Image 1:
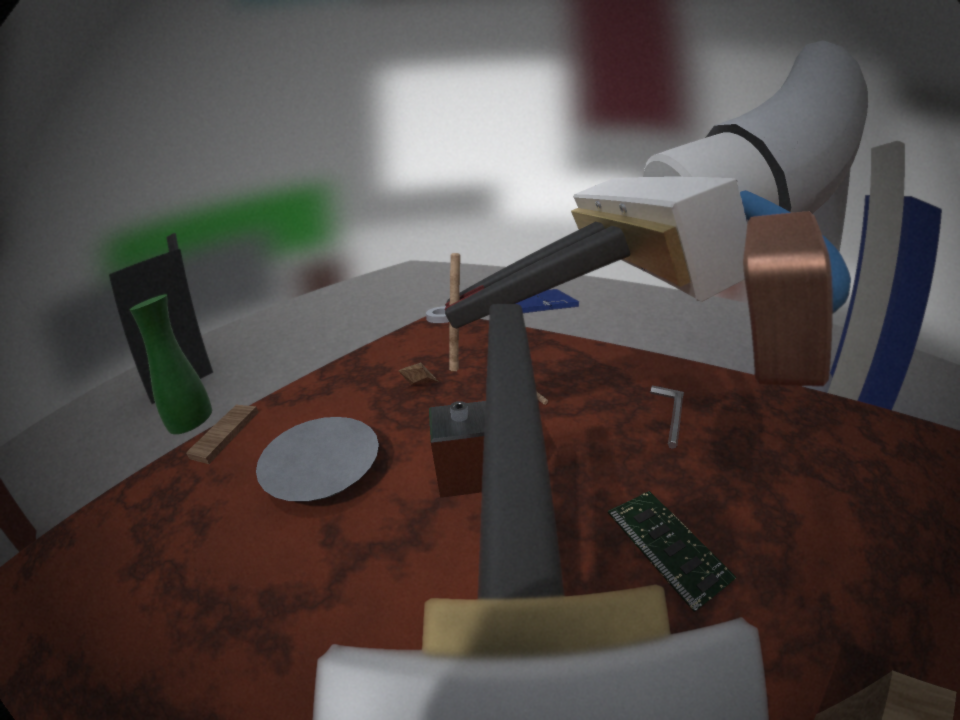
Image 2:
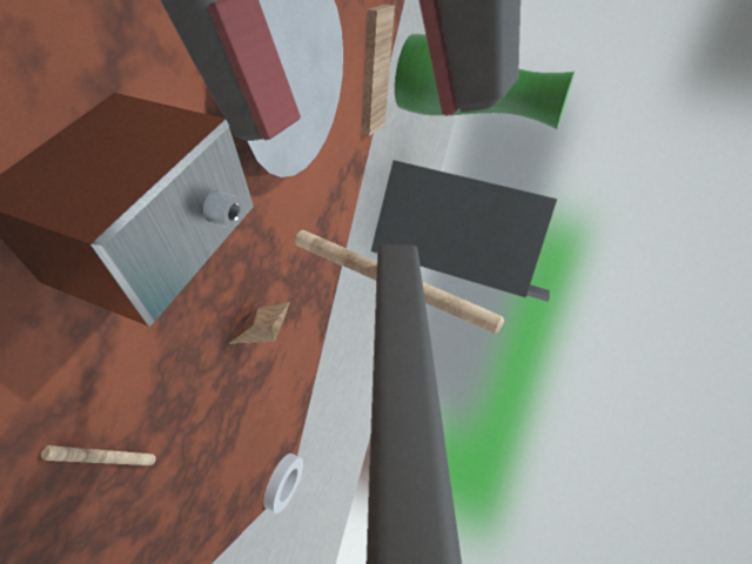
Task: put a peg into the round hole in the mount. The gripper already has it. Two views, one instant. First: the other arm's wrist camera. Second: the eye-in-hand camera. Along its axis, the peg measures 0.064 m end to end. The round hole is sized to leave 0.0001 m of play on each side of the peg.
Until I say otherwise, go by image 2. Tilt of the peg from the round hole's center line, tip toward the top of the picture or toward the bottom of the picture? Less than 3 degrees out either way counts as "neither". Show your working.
Tip at (298, 236)
50 mm back along its center line: (451, 304)
If it were straight, that would be at (459, 285)
The difference has a component of 20.1 px toward the bottom of the picture
At about 3.71 px/mm, that's 20.1 / 3.71 = 5.4 mm
Its tail end leans asin(5.4 / 50) = 6° that way, so its tip points toward the top of the picture
So: up
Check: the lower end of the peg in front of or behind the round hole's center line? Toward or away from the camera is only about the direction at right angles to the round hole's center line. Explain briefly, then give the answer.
Image 2: tip at (298, 236), round hole at (234, 212)
Image 1: tip at (453, 370), round hole at (458, 405)
Let g be the gap along the axis, d the offset away from image 2's camera, and s the offset downward in image 2
s ≈ 1.5 mm
In image 2 it looks 19.4 mm out along the axis: 0.83 g + 0.56 d = 19.4
In image 1 it looks -0.8 mm across the axis (right is positive): -0.66 d + 0.75 s = -0.8
Solving: g = 21.4 mm, d = 2.9 mm
So: behind
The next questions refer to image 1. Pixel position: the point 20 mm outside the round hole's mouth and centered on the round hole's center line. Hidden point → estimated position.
(455, 375)
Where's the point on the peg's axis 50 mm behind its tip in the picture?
(454, 280)
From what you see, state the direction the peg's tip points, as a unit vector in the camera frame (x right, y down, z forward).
[-0.04, 0.93, 0.38]
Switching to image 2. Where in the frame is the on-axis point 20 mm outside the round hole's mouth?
(290, 229)
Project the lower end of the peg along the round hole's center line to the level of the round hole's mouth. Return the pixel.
(238, 218)
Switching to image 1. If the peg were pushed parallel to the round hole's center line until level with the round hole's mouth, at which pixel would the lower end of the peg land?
(457, 403)
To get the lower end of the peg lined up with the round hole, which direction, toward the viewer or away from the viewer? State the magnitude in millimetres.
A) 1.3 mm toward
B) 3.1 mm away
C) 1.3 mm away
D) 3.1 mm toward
D
